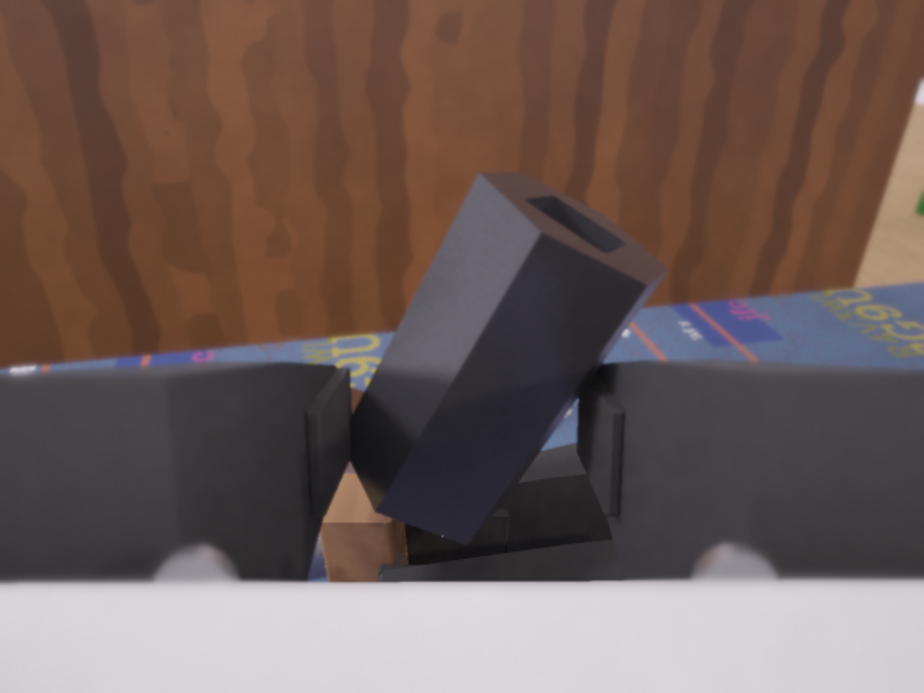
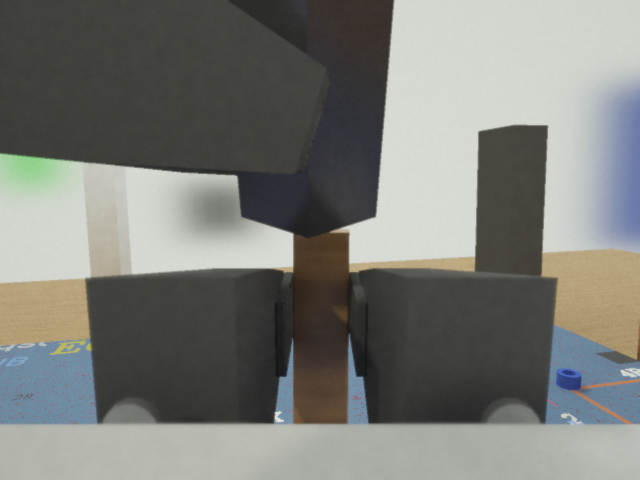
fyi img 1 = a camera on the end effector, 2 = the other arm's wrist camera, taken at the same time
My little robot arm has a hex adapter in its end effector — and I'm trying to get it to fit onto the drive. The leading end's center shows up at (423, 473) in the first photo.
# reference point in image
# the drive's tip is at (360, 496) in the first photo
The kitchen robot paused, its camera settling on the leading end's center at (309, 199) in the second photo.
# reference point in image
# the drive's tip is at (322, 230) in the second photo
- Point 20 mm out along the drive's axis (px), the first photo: (347, 402)
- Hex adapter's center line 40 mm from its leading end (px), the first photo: (545, 275)
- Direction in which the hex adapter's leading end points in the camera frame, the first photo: [-0.46, 0.78, 0.42]
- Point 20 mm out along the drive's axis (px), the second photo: (322, 144)
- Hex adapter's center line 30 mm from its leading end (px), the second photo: (308, 47)
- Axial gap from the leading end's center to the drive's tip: 7 mm
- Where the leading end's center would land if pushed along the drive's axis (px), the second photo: (309, 234)
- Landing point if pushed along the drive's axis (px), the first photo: (426, 506)
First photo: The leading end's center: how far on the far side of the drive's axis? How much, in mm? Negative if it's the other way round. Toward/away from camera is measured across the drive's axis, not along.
-5
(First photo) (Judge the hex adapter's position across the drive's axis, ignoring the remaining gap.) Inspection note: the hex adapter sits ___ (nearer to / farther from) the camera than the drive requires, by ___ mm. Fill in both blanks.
Nearer to, 5 mm
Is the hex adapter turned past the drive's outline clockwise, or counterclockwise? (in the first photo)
clockwise
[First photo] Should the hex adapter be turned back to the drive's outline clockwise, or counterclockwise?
counterclockwise
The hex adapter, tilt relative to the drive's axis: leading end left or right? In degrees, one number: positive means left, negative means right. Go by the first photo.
29
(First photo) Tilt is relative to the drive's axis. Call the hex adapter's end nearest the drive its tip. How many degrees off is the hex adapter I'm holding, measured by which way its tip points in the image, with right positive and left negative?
-29°
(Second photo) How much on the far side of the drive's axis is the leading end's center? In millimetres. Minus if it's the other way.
-12
